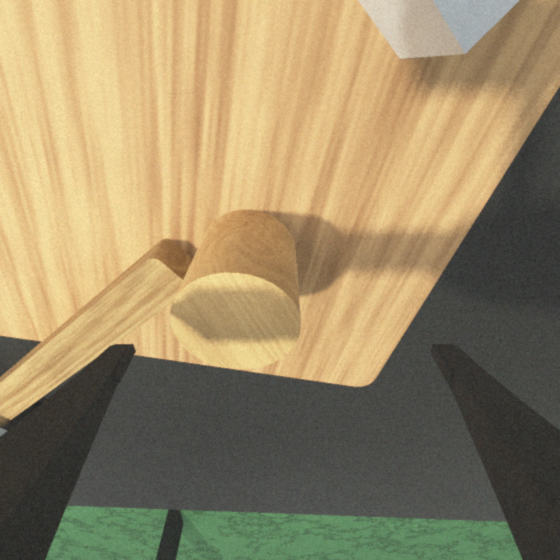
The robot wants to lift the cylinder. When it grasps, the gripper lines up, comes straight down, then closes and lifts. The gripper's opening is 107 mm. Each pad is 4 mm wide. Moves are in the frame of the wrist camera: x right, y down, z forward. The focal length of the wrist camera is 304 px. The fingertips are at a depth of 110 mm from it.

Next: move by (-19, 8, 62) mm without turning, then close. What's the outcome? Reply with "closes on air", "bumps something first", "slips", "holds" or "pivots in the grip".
slips
